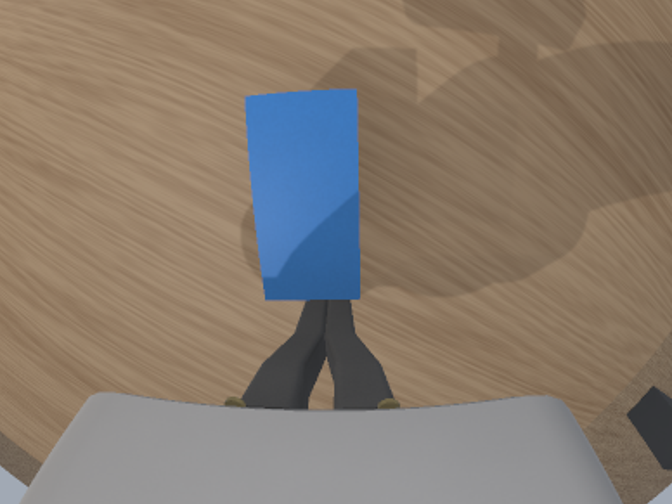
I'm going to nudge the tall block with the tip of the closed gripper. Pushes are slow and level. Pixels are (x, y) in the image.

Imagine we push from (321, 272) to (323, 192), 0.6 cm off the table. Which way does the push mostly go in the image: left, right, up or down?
up

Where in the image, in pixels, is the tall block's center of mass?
(318, 177)

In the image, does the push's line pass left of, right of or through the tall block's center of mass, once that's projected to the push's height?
Through it

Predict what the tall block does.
It slides along with almost no turn.
